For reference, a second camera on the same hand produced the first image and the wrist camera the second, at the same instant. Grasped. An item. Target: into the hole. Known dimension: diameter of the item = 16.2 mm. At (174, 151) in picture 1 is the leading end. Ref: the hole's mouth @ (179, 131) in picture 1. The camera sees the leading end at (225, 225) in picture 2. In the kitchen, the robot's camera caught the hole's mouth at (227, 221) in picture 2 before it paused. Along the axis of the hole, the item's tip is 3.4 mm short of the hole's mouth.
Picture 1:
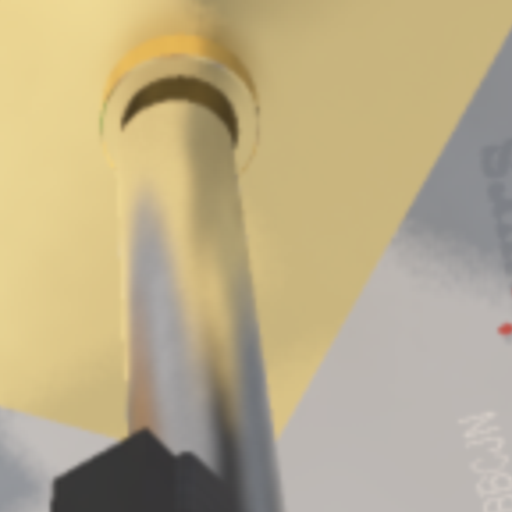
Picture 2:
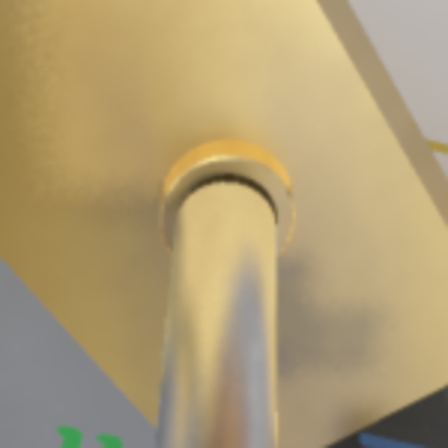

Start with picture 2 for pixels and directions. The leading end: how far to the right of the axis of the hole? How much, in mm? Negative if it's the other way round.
0

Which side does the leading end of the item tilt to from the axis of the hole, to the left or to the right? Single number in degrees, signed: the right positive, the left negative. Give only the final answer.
3

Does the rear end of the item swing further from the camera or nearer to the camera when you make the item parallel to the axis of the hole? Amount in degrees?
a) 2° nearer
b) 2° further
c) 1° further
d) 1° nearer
a
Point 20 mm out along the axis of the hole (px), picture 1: (178, 212)
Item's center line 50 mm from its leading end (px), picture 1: (196, 391)
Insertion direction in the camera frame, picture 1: [0.01, -0.75, 0.66]
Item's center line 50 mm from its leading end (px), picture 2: (216, 432)
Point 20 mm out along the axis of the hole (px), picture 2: (231, 289)
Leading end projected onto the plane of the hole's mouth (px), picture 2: (224, 215)
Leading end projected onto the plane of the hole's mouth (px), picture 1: (174, 138)
